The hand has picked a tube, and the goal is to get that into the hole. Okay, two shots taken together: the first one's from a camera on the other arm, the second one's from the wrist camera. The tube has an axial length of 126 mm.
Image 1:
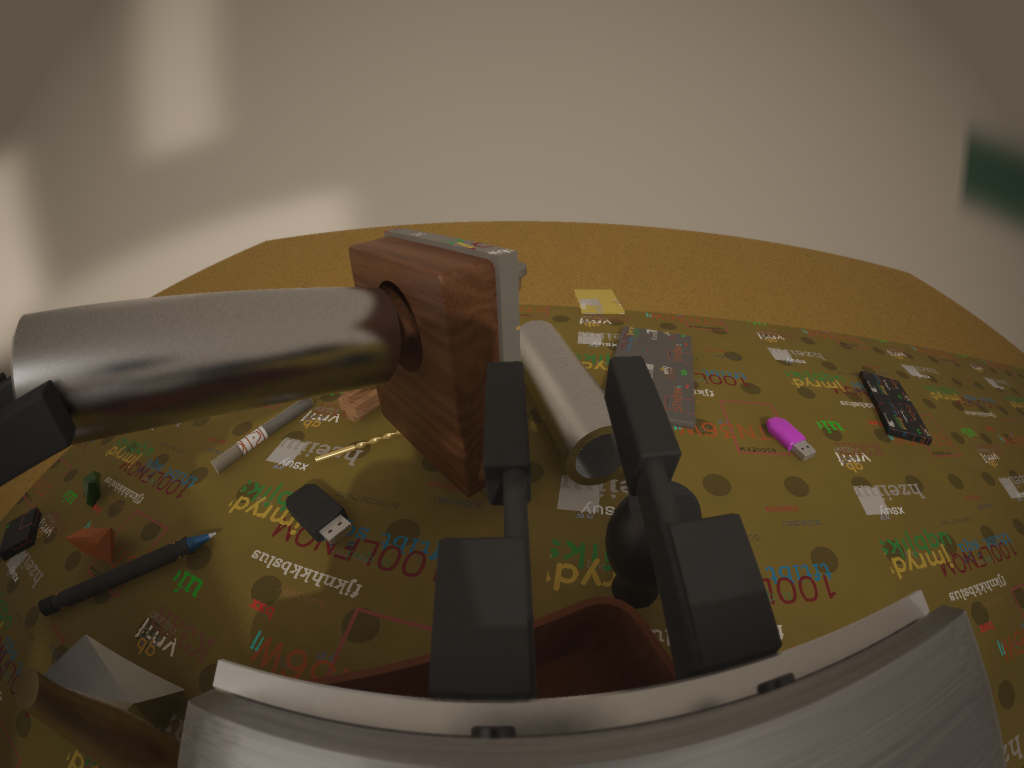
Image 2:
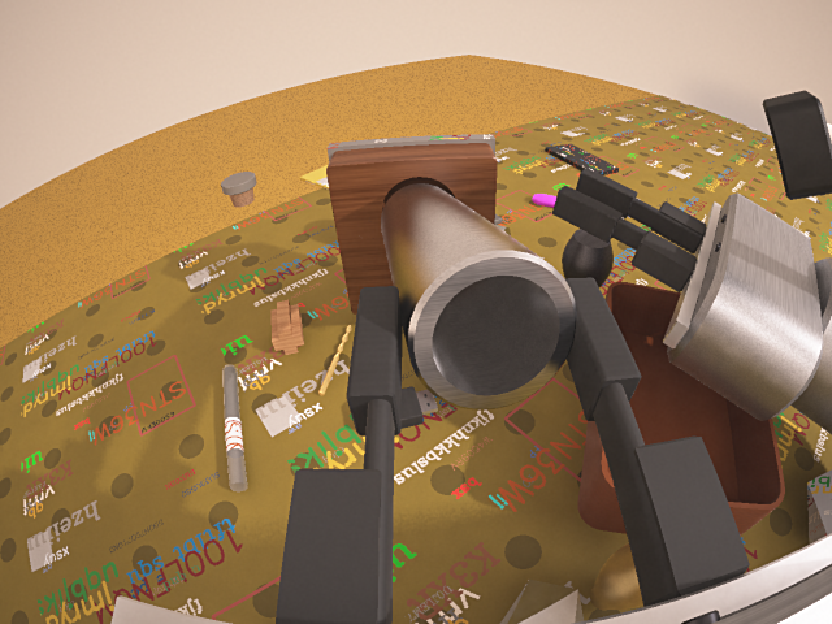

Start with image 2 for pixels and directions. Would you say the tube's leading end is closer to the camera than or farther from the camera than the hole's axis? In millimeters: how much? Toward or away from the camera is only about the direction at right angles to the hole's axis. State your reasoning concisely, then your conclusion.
Image 2: tip at [420, 222], hole at [420, 211]
Image 1: tip at [372, 336], hole at [397, 327]
Let g be the gap along the axis, d the offset away from image 2's camera, and s the offset to the right in image 2
s ≈ 0.0 mm
In image 2 it looks 5.2 mm out along the axis: 0.47 g + 0.88 d = 5.2
In image 1 it looks 10.4 mm out along the axis: 0.93 g + 0.16 d - 0.33 s = 10.4
Solving: g = 11.2 mm, d = -0.1 mm
Answer: 0.1 mm closer
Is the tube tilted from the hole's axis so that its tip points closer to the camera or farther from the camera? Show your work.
Tip at [420, 222]
50 mm back along its center line: [438, 248]
If it were straight, that would be at [422, 286]
The difference has a component of 32.7 px closer to the camera
At about 2.15 px/mm, that's 32.7 / 2.15 = 15.2 mm
Its rear end leans asin(15.2 / 50) = 18° that way, so its tip points farther from the camera
Answer: Farther
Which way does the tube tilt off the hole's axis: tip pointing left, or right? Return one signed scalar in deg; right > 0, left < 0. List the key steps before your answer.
Tip at [420, 222]
50 mm back along its center line: [438, 248]
If it were straight, that would be at [422, 286]
The difference has a component of 16.5 px right
At about 2.64 px/mm, that's 16.5 / 2.64 = 6.2 mm
Its rear end leans asin(6.2 / 50) = 7° that way, so its tip points left
Answer: -7
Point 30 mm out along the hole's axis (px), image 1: [328, 353]
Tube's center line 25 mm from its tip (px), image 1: [313, 342]
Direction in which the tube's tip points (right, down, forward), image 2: [-0.14, -0.38, 0.91]
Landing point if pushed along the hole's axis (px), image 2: [420, 211]
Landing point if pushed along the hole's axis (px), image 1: [397, 327]
